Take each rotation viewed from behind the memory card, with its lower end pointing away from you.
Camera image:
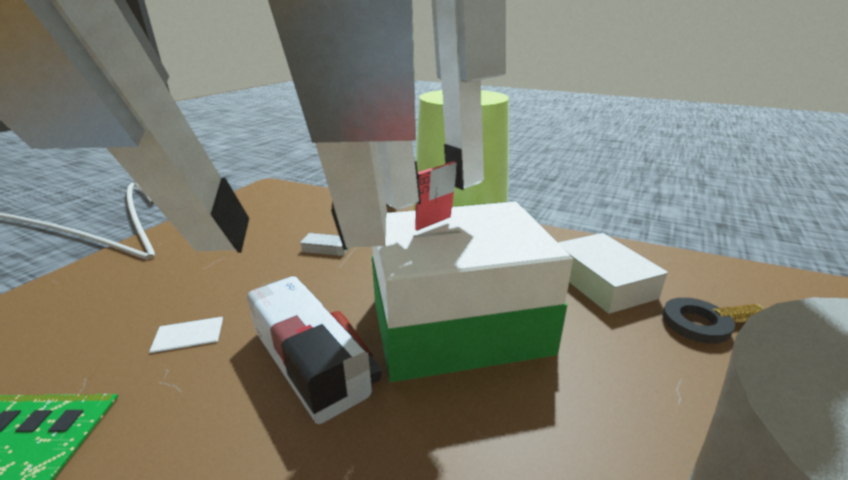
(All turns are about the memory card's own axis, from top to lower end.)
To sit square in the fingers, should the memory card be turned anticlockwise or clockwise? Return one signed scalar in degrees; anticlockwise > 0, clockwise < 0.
-7
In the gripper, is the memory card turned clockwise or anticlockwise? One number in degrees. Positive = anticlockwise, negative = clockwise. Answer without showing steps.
7
